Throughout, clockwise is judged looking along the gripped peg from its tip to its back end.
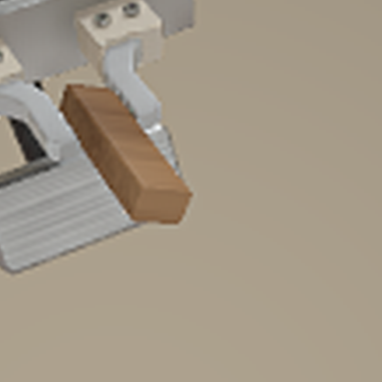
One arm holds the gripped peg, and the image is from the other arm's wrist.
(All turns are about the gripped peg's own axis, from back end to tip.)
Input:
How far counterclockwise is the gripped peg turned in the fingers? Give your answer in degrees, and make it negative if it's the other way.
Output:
-27
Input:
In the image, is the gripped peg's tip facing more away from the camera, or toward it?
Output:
Toward
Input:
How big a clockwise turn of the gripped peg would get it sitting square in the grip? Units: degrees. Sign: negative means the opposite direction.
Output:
-27
